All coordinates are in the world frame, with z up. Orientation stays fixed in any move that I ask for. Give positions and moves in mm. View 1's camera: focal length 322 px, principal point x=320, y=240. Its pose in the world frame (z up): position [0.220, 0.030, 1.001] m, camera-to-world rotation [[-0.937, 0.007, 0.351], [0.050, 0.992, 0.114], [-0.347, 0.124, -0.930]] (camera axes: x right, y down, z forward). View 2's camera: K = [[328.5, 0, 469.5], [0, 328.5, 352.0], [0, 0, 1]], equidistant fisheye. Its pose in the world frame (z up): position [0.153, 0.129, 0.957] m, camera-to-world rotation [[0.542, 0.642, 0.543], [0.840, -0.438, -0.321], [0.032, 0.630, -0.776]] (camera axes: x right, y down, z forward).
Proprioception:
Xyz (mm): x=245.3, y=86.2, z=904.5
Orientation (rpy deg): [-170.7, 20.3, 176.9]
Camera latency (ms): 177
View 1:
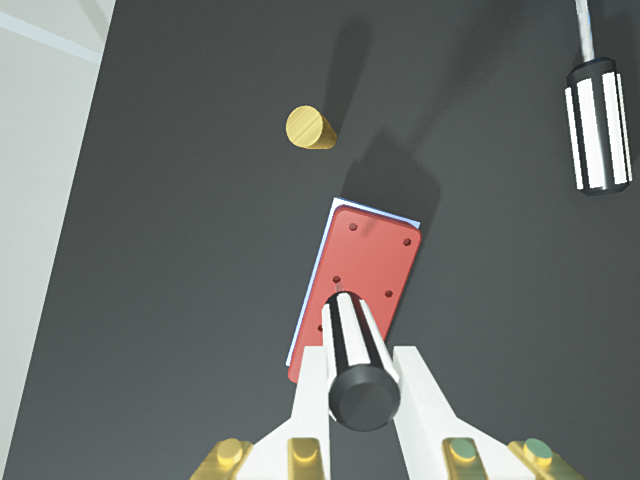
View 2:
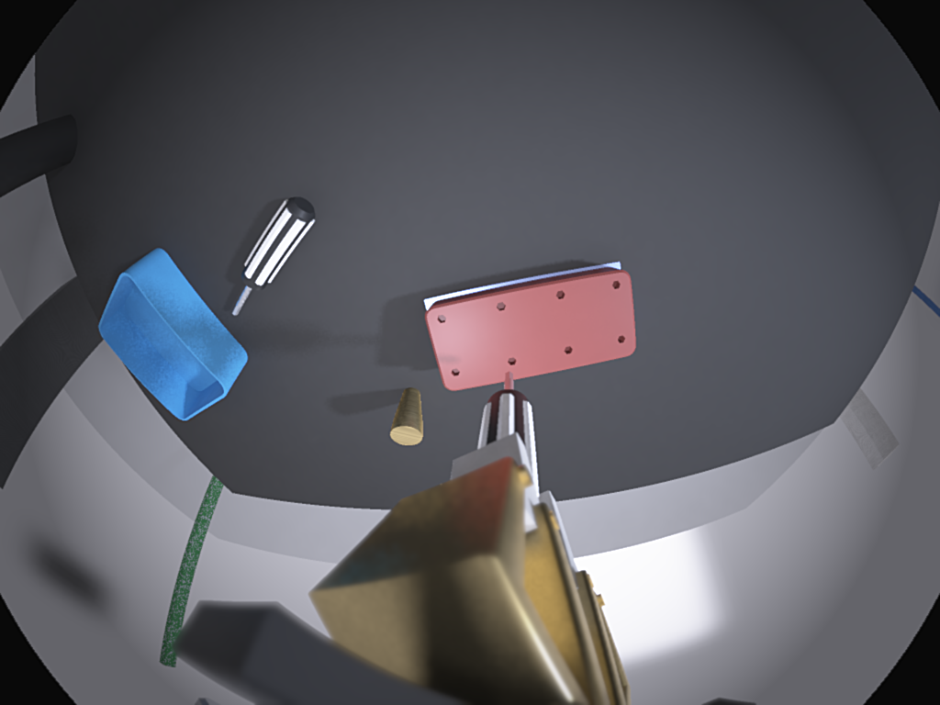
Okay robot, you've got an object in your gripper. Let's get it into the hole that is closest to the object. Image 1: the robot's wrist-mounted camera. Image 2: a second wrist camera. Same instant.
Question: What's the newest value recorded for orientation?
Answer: [-170.7, 20.3, 176.9]
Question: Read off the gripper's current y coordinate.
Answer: 86.2 mm
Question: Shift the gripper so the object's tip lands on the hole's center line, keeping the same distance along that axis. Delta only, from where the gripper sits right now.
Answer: x=1.0, y=3.1, z=0.0
